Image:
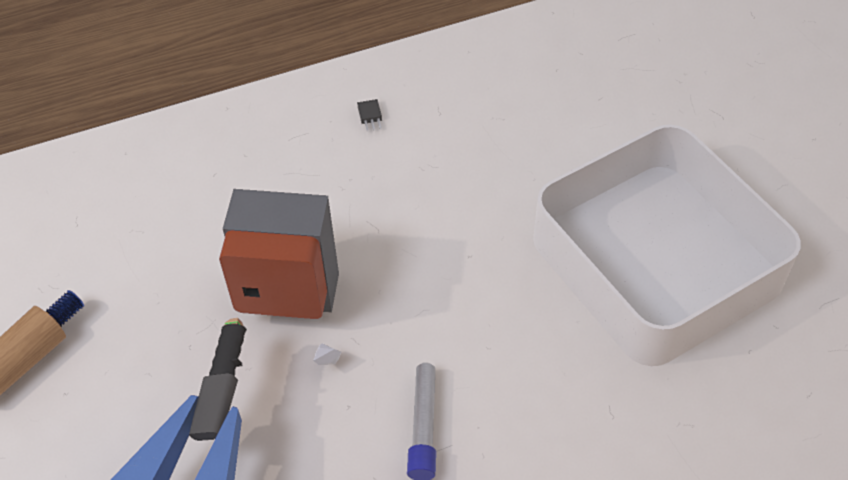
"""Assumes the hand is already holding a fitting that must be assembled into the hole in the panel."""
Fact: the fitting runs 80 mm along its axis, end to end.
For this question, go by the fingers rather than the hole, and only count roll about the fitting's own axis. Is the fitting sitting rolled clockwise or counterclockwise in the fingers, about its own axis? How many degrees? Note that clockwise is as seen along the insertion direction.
Unclear from this view: probably between 5.0 degrees counterclockwise and 36.0 degrees counterclockwise. I'd look again from closer, or from another side.

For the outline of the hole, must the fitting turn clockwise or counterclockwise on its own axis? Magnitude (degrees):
Unclear from this view: probably between 49.0 degrees clockwise and 18.0 degrees clockwise. A closer look or another angle would help.

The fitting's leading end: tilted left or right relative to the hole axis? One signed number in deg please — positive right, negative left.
0.8

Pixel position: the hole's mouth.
(251, 292)

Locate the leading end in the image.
(236, 320)

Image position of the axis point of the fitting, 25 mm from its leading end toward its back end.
(227, 354)

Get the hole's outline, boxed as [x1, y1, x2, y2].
[242, 287, 260, 297]

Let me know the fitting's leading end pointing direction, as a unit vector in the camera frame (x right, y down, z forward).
[0.12, -0.79, 0.59]

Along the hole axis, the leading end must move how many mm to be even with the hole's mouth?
22 mm

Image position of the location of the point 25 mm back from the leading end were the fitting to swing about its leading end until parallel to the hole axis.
(227, 355)

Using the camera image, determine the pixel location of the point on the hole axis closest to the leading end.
(244, 321)

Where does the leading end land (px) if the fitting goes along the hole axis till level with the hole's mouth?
(243, 291)
